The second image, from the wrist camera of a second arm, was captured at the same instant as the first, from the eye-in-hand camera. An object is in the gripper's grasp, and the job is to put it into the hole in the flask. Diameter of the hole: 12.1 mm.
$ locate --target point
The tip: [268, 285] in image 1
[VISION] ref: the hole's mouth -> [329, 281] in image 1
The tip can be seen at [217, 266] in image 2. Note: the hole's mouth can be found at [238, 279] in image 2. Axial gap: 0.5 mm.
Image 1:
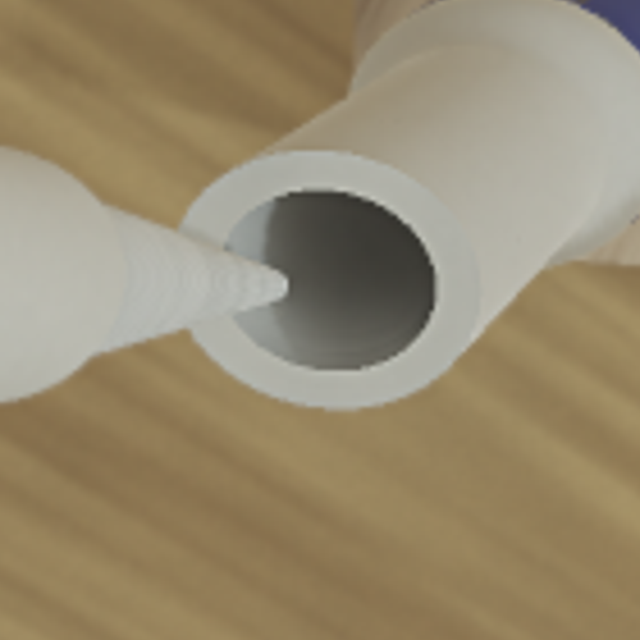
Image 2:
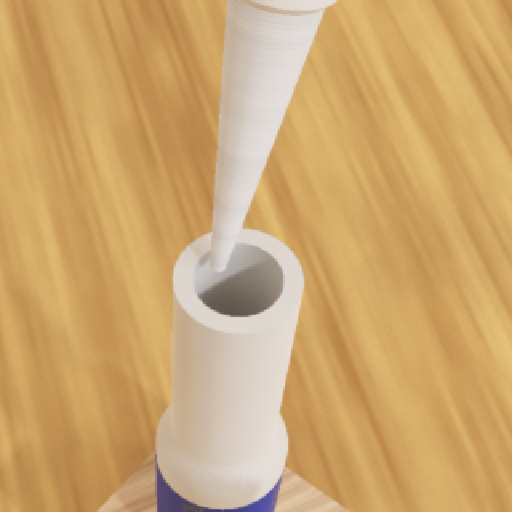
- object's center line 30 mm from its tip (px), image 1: [40, 276]
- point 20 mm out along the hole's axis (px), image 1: [214, 375]
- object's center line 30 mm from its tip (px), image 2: [266, 45]
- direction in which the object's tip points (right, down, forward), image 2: [-0.12, 0.65, 0.75]
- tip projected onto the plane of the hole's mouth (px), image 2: [217, 268]
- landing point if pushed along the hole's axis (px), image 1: [271, 283]

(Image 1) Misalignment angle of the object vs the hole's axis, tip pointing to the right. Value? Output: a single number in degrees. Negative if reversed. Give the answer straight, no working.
0

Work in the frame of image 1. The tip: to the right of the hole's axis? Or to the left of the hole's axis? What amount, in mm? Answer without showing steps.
left, 3.2 mm

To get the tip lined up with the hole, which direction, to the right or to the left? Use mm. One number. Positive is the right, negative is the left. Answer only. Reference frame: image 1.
3.2

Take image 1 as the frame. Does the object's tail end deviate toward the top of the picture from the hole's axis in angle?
yes

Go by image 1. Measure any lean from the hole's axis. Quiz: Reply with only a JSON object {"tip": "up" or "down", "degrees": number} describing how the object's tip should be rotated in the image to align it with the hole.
{"tip": "up", "degrees": 16}

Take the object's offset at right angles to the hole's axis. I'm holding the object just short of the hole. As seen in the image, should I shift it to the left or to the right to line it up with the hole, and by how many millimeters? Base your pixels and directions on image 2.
To the right, 2.9 mm
